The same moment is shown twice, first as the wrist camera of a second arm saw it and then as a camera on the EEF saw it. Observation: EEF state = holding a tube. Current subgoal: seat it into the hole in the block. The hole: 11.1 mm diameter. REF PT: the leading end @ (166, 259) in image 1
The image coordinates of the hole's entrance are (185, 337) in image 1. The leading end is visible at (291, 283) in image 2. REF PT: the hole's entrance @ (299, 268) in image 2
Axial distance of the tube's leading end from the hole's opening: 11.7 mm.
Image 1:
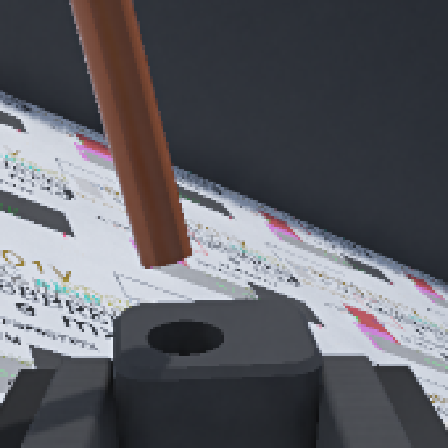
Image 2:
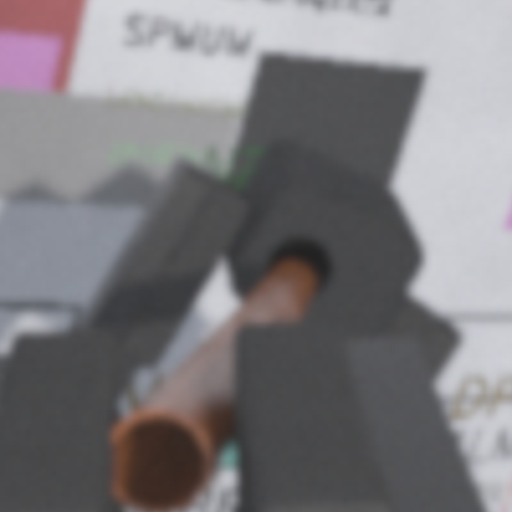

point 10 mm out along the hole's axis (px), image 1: (184, 270)
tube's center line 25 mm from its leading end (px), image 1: (116, 63)
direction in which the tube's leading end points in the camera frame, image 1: [0.23, 0.89, 0.40]
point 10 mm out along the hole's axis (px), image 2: (303, 287)
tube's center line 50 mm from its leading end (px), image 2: (271, 311)
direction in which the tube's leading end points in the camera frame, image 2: [0.13, -0.18, 0.98]
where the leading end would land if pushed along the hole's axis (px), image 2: (287, 262)
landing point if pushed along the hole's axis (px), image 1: (168, 337)

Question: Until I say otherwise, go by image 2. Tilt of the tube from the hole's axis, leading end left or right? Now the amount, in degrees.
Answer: right, 4 deg

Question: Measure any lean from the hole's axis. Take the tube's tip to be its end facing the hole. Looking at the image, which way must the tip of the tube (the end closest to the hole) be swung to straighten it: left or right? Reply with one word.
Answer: left

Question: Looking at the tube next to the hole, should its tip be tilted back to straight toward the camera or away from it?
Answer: Its tip should be tilted back toward the camera.

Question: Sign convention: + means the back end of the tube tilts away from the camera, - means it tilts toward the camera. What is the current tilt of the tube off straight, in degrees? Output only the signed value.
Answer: -15

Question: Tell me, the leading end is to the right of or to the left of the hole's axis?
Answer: left

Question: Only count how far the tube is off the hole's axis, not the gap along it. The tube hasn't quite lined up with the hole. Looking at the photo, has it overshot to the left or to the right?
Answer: It has overshot to the left.

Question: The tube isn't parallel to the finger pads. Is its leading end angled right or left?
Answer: right

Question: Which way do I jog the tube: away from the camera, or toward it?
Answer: away

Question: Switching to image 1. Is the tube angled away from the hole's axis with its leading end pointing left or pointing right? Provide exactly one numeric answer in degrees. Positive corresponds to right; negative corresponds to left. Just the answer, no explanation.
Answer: 13

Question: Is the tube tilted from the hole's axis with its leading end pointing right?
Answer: yes
